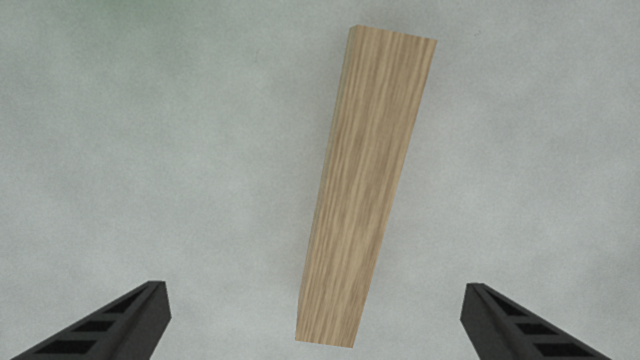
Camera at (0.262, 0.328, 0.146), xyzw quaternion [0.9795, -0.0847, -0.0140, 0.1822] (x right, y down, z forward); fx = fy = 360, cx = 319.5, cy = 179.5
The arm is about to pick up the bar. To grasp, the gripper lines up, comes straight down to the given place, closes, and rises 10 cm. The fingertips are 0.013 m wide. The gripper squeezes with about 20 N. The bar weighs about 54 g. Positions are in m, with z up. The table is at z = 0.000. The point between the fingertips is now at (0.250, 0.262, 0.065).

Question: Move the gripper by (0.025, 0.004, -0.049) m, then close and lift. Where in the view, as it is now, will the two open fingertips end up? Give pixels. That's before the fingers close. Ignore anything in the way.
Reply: (274, 199) and (480, 201)

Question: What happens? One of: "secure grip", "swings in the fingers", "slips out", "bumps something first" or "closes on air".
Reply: secure grip
